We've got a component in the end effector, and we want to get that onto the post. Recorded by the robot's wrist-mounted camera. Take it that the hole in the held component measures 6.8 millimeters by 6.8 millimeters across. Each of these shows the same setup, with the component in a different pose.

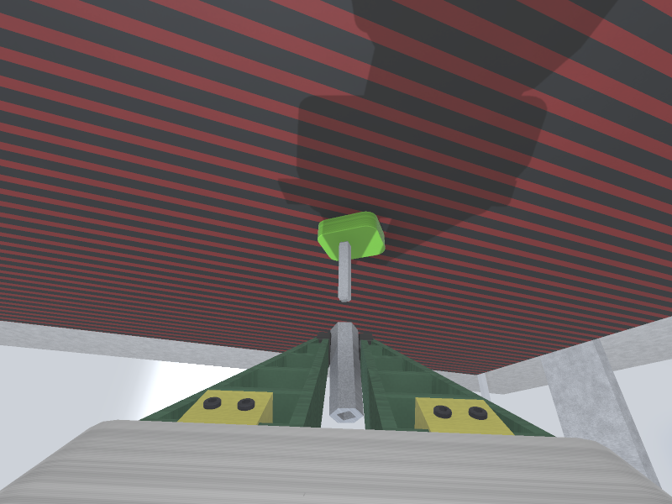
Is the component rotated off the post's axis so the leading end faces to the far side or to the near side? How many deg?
20 deg to the far side

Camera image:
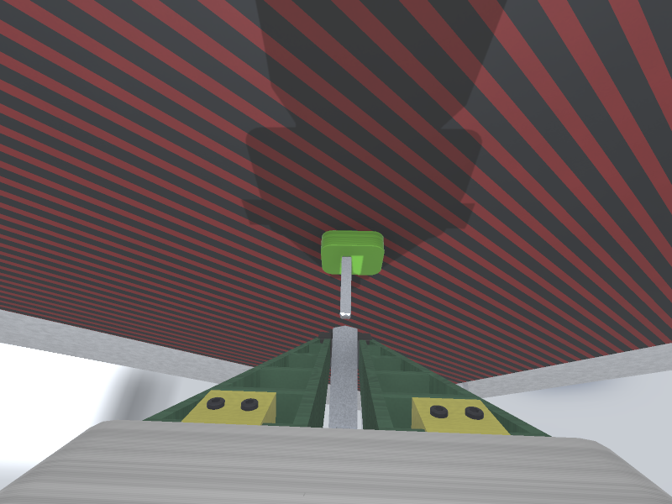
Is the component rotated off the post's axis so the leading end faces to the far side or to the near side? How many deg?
0 deg

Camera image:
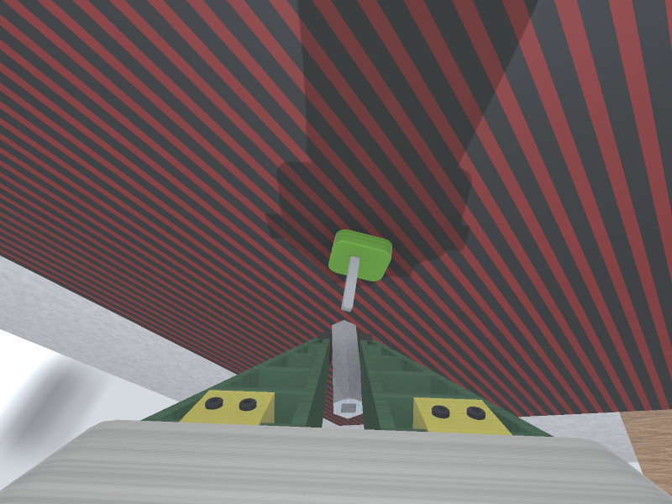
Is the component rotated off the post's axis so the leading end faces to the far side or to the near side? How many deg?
18 deg to the far side

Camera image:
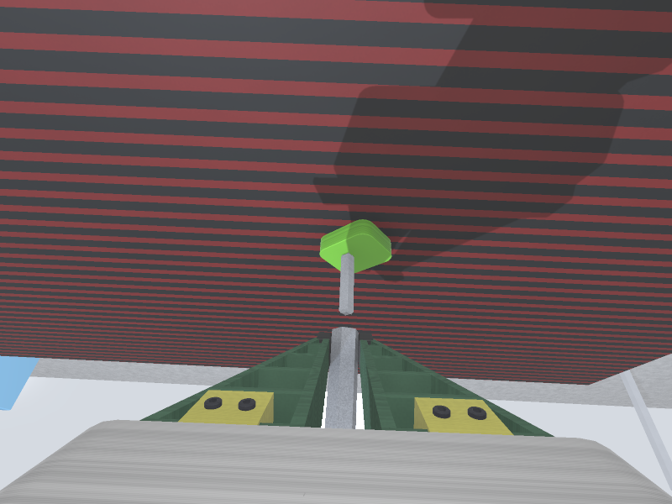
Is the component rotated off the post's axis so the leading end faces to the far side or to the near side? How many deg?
4 deg to the near side

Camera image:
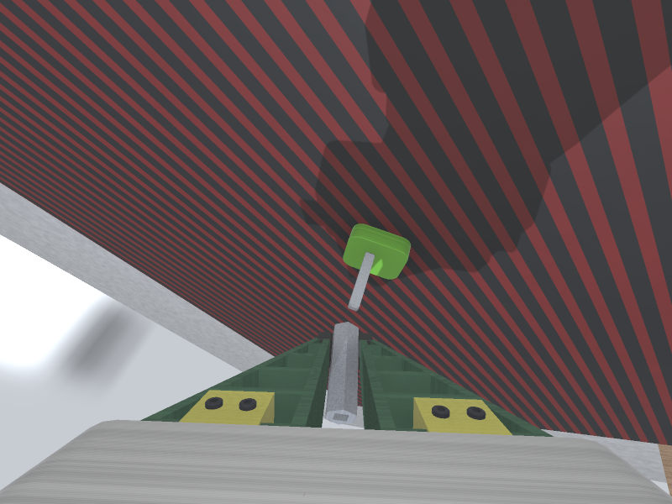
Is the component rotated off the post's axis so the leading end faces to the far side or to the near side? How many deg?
15 deg to the far side

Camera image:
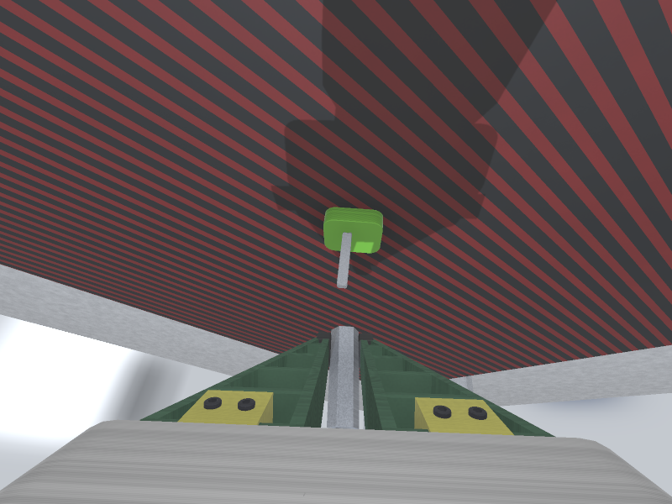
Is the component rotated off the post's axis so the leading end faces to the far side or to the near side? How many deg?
0 deg

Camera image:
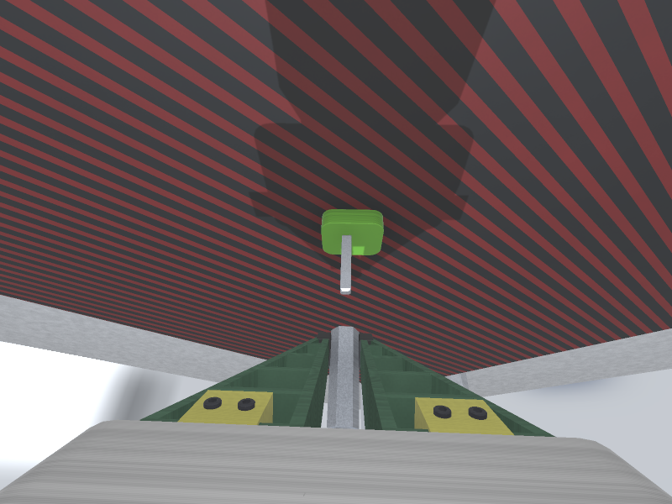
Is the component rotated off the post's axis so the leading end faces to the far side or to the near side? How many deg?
0 deg

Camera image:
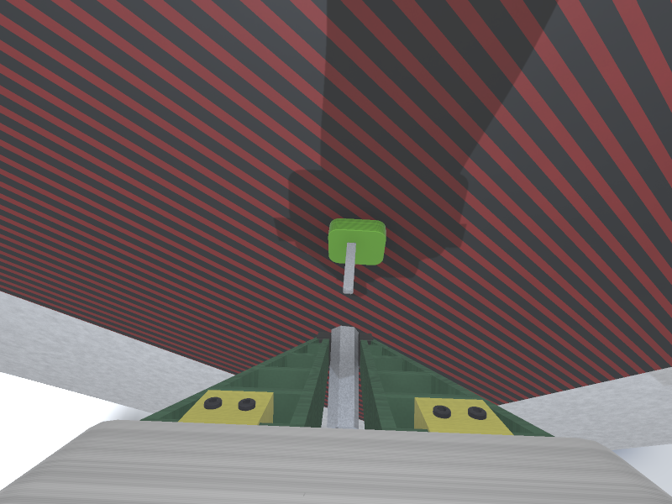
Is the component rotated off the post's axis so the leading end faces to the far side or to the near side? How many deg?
8 deg to the near side
